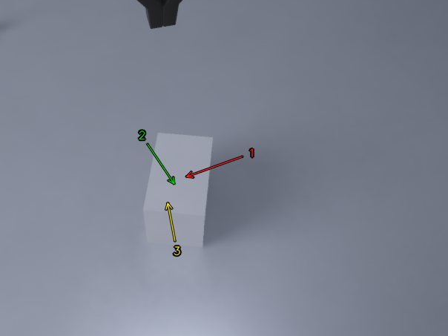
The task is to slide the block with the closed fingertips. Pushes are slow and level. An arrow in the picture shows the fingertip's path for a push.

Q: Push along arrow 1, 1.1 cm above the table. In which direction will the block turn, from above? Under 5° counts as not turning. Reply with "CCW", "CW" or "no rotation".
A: CCW
